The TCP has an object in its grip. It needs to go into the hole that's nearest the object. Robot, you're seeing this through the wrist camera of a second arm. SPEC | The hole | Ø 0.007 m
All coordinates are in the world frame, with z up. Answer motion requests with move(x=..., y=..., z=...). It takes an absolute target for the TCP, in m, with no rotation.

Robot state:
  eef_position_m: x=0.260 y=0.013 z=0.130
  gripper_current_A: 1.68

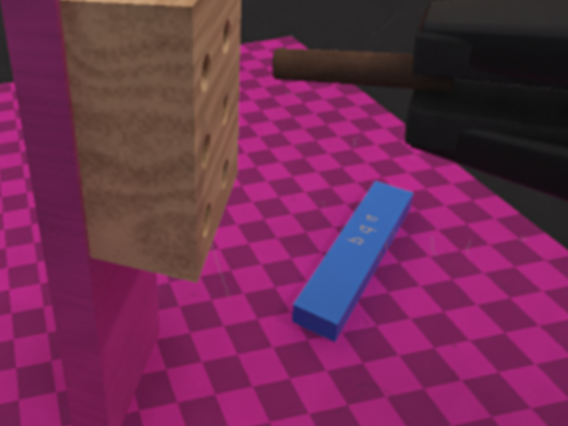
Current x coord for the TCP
0.260 m
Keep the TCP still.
move(x=0.260, y=0.013, z=0.130)
